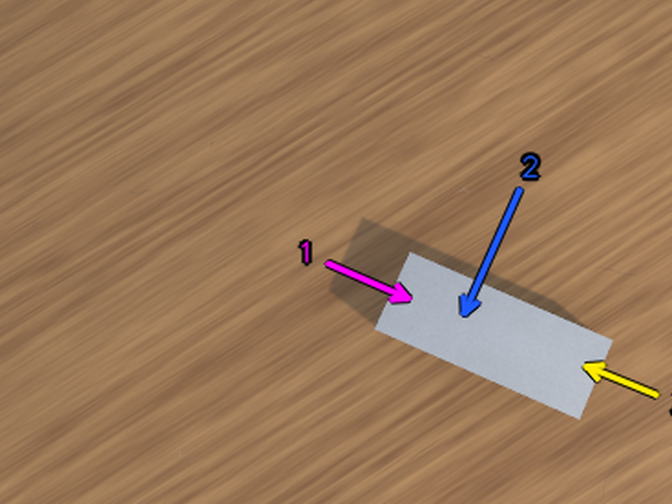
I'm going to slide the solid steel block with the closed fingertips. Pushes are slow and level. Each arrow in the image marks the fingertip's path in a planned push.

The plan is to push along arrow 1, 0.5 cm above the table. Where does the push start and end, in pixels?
From (328, 263) to (408, 298)

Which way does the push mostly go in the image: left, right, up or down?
right

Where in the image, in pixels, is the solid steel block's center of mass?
(494, 336)

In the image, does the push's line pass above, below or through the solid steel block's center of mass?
Through it

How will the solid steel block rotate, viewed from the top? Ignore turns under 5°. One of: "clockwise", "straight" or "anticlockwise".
straight
